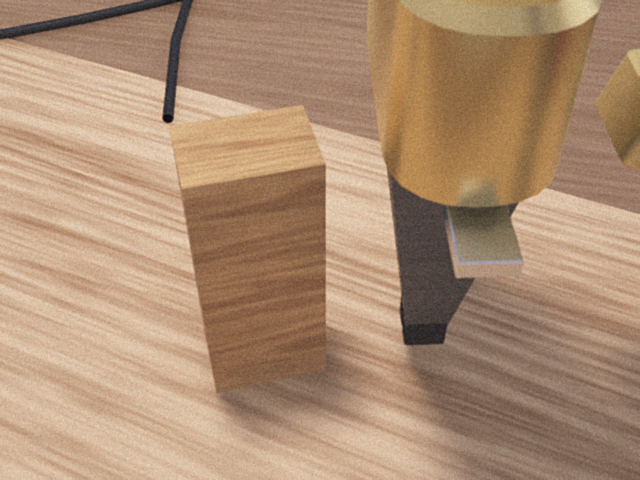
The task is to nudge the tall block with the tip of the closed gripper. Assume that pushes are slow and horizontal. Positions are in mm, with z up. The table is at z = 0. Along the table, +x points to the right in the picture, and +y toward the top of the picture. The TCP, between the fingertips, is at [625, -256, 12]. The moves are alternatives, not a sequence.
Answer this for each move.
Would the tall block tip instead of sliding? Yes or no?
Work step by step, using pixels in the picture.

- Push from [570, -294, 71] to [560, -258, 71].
Center of mass: [255, 260]
Path: [275, 308] to [253, 230]
The push is 71 mm up, and the edge of the base is 16 mm past the center of mass.
Tipping takes table friction over about 0.2, and most tables have more.
Answer: Yes

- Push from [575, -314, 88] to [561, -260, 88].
Center of mass: [255, 260]
Path: [287, 321] to [251, 196]
The push is 88 mm up, and the edge of the base is 16 mm past the center of mass.
Tipping takes table friction over about 0.2, and most tables have more.
Answer: Yes
